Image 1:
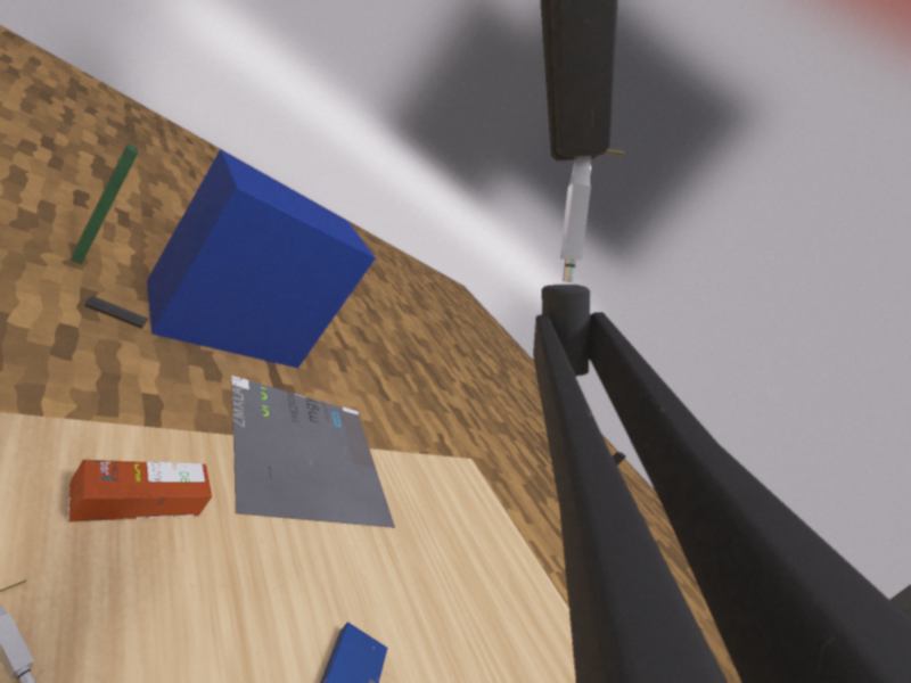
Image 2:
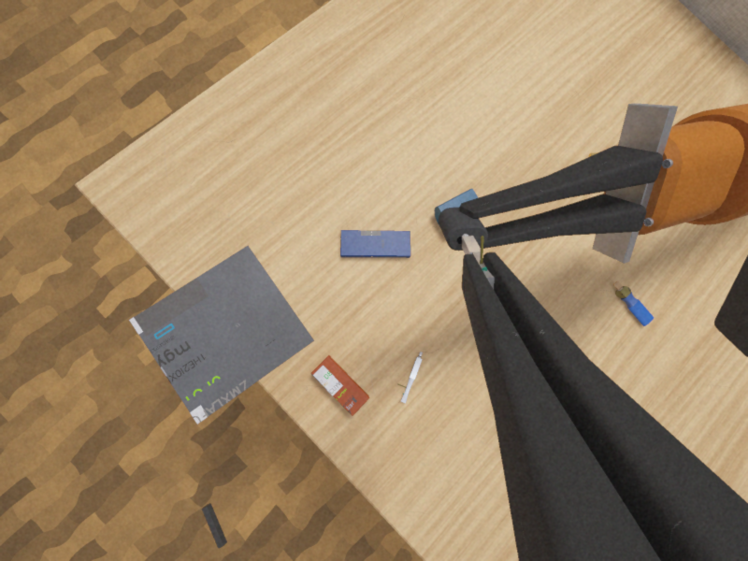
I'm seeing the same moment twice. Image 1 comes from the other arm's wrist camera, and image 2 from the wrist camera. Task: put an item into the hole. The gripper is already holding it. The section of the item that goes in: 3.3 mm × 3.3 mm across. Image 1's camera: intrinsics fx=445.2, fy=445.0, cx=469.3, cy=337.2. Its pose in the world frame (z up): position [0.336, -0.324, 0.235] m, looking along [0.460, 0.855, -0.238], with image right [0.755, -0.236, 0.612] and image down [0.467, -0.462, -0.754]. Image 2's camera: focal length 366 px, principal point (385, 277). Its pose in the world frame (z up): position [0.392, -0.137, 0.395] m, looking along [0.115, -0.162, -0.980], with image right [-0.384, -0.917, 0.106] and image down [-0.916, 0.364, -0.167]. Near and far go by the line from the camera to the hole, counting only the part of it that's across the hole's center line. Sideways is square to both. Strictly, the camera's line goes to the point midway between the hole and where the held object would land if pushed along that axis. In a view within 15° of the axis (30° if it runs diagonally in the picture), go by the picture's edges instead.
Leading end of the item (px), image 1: (568, 282)
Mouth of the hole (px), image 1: (560, 285)
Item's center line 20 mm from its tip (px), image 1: (575, 216)
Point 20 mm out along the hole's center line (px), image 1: (561, 219)
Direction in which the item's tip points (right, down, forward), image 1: [-0.10, 0.99, 0.11]
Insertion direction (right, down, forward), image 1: [0.04, 0.98, 0.20]
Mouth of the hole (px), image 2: (460, 240)
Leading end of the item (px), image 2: (465, 237)
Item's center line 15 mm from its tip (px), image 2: (470, 247)
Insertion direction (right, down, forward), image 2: [-0.04, -0.51, 0.86]
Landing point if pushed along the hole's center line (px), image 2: (464, 236)
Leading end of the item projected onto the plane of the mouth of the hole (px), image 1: (568, 285)
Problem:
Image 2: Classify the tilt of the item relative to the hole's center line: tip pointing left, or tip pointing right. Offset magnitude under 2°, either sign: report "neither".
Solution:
neither
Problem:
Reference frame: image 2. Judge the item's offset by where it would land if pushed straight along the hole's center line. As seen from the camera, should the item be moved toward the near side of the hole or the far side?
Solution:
far
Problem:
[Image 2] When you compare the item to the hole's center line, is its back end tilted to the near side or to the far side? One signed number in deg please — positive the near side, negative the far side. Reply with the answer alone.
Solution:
+9
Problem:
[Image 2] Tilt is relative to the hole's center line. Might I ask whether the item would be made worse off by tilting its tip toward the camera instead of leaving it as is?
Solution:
No
